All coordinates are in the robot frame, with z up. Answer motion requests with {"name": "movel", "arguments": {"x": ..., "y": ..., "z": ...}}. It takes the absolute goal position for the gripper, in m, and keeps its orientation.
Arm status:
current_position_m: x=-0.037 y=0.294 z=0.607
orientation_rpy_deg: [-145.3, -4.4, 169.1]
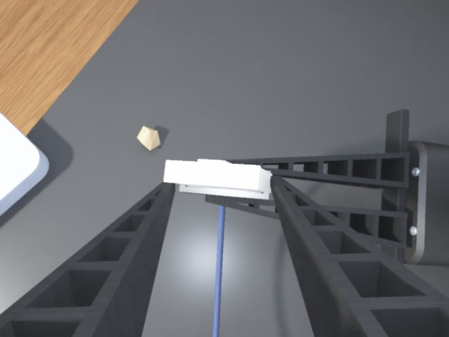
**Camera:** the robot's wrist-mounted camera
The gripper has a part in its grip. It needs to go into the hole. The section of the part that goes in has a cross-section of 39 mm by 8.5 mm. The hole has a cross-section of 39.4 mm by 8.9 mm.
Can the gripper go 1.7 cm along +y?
{"name": "movel", "arguments": {"x": -0.037, "y": 0.311, "z": 0.607}}

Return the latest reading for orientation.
[-145.3, -4.4, 169.1]
